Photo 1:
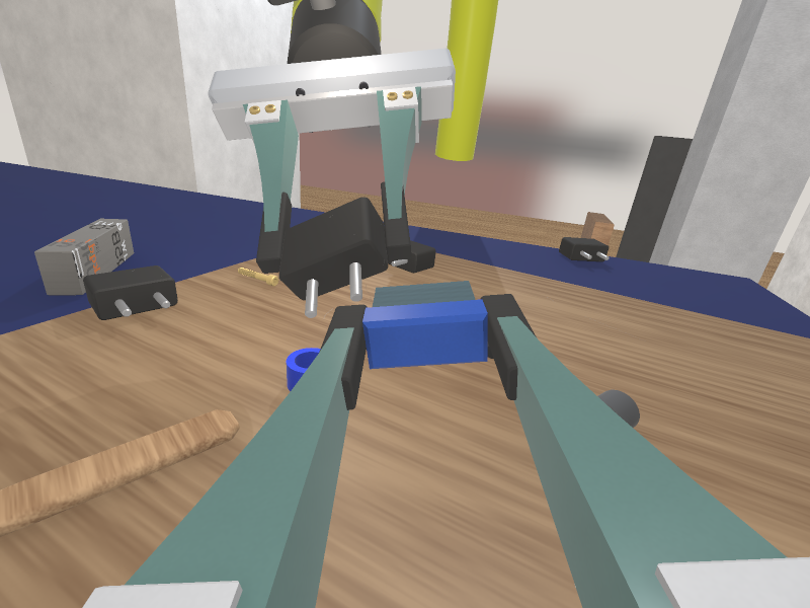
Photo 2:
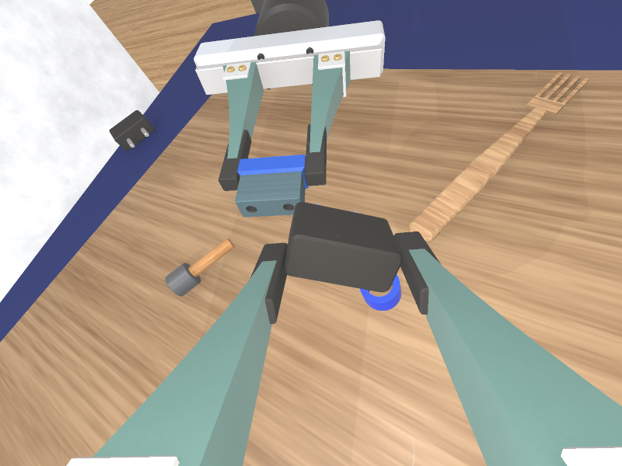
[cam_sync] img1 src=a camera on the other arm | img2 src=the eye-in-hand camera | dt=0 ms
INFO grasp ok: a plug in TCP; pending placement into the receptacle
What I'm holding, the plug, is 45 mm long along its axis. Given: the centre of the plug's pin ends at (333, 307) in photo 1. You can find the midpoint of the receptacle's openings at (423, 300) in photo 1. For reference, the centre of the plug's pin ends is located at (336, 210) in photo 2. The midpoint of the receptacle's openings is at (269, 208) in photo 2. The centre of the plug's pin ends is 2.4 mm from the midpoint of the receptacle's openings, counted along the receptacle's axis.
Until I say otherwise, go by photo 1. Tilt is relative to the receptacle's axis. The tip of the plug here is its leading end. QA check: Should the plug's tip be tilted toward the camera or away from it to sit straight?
The tip should be tilted 24° toward the camera.
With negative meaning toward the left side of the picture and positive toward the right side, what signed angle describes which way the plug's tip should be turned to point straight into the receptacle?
-11°
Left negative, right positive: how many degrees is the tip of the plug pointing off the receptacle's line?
11°
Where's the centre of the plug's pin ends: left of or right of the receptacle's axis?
left
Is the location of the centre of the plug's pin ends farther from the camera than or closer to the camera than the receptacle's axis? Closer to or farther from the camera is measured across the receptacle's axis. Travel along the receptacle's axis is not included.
farther
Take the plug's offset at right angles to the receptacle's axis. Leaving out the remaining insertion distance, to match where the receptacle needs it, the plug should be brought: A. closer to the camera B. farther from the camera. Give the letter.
A
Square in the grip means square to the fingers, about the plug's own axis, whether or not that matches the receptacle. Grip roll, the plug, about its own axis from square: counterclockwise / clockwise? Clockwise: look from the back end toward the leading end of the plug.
clockwise
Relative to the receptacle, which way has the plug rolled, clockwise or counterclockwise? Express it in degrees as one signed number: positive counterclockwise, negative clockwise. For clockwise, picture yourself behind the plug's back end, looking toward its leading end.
-19
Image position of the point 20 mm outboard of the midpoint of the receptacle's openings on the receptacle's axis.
(421, 279)
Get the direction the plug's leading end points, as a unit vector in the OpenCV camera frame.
[0.10, 0.77, -0.63]
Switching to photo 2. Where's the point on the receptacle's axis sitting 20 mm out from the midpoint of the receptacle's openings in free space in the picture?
(265, 242)
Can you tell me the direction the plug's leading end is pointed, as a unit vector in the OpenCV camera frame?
[0.01, -0.52, 0.86]
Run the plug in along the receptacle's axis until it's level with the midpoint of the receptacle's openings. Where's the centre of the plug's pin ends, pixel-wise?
(335, 206)
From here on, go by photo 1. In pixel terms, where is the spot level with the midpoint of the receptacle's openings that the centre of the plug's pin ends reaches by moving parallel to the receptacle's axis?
(332, 310)
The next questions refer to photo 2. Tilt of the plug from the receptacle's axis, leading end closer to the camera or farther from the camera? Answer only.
farther
